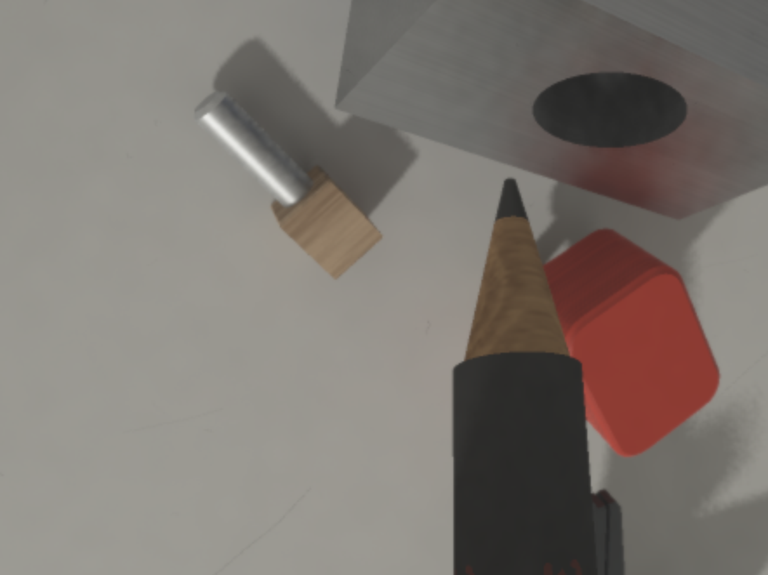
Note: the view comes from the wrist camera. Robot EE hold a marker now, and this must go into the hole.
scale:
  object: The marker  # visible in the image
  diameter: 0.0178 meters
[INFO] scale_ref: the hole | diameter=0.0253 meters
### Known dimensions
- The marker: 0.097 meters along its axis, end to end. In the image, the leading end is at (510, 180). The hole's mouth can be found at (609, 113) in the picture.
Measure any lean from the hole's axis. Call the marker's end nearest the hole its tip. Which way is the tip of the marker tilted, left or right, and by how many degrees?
Left, 5.5 degrees

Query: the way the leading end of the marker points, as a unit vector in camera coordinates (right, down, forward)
[-0.05, -0.90, 0.42]

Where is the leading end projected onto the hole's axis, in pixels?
(608, 195)

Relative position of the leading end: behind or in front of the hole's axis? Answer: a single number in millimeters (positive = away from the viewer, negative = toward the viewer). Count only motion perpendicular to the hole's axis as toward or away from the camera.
-4

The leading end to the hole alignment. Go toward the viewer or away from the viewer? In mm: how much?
away, 4 mm

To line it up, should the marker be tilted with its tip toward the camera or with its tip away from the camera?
Tilt it 3.1° with its tip toward the camera.

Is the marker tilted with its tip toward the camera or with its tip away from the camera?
It's tilted 3.1° with its tip away from the camera.

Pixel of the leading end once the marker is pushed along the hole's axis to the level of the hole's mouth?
(515, 97)

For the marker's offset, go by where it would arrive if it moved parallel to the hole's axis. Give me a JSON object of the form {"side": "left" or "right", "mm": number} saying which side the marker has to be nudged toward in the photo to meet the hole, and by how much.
{"side": "right", "mm": 15}

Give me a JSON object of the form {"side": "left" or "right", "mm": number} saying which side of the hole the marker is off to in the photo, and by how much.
{"side": "left", "mm": 15}

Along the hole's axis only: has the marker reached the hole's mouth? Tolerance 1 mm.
no

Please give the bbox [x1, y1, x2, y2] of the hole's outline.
[532, 72, 687, 147]

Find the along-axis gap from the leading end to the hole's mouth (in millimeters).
15 mm
